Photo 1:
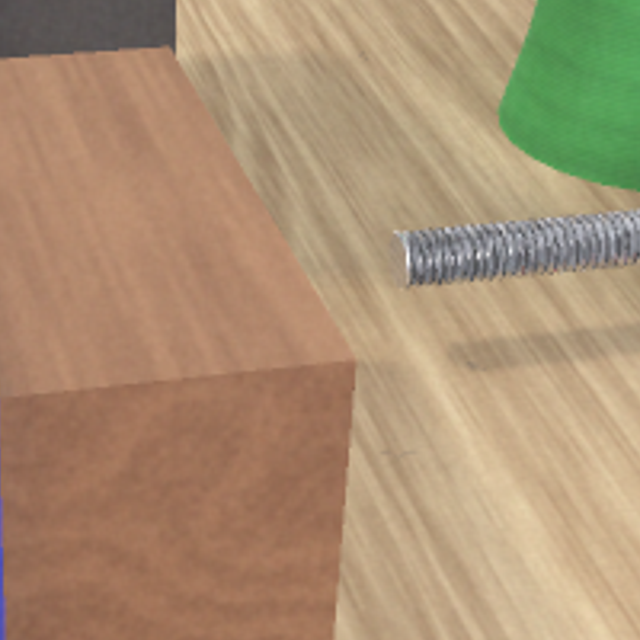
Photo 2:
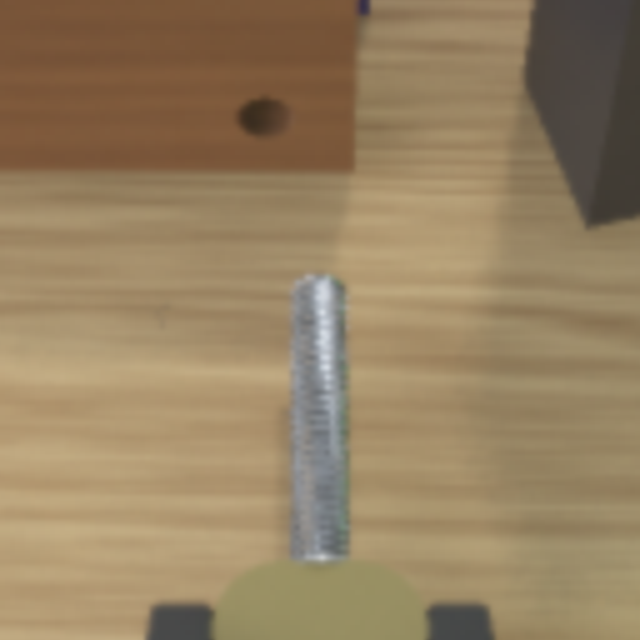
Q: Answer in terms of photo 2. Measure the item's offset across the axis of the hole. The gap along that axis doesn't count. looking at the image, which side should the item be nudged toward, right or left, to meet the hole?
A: left
